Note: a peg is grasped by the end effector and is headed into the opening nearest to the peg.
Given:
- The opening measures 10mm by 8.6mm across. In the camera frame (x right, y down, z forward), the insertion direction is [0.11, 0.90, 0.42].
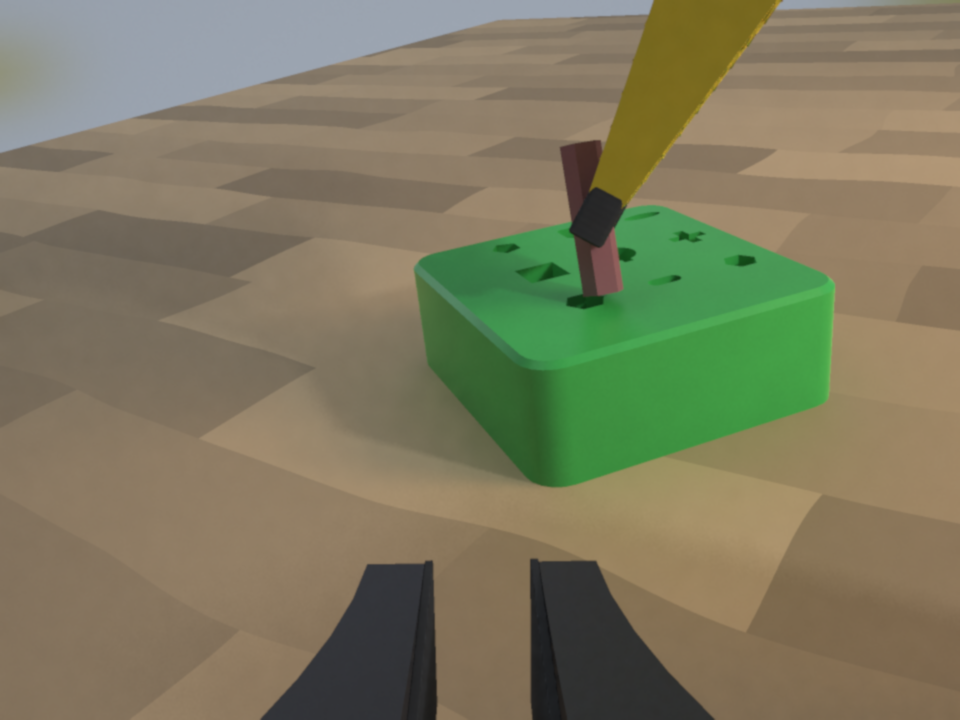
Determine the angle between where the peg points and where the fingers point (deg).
37 degrees
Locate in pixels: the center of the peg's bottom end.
(603, 292)
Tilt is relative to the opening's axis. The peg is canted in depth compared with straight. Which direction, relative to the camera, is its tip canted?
Toward the camera
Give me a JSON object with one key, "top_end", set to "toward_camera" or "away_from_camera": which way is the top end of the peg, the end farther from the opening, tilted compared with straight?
{"top_end": "away_from_camera"}
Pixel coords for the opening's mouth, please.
(584, 301)
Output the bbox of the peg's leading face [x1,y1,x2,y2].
[584, 289, 622, 296]
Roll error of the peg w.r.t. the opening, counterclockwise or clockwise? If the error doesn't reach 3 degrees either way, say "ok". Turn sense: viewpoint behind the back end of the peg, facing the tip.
clockwise
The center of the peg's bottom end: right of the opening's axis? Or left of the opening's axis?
right
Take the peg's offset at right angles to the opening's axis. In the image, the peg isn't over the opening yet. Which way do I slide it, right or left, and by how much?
Left, 4.4 mm
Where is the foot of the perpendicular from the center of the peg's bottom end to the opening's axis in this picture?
(584, 292)
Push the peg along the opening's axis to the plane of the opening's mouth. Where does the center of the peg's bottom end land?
(603, 301)
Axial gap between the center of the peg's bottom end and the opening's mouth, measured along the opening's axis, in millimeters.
2.1 mm
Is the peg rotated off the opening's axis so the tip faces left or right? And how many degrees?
right, 5 degrees
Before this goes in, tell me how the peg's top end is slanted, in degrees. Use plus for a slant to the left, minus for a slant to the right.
+5°
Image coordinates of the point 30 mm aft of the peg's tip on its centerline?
(583, 162)
